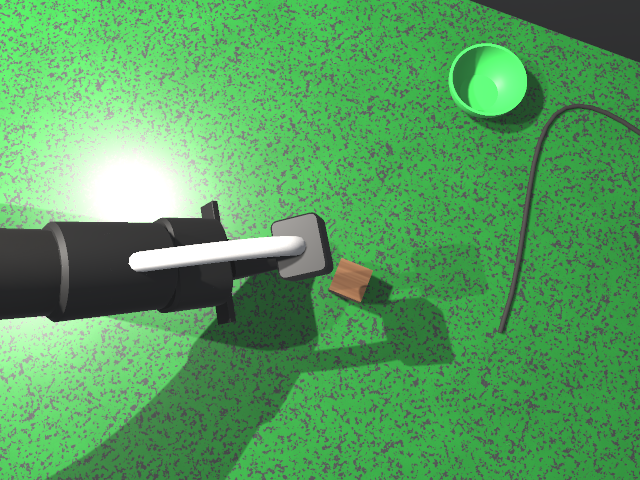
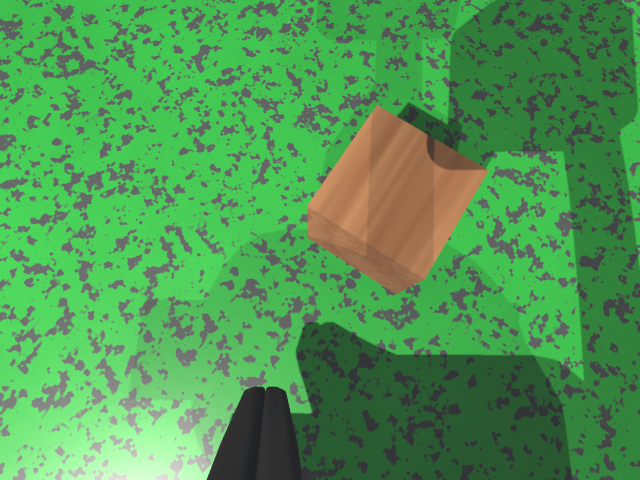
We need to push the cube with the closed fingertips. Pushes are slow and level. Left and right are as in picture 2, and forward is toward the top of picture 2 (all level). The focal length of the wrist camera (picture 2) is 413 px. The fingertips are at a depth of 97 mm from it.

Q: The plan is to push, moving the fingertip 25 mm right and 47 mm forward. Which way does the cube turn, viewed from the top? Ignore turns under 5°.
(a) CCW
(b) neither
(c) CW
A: c
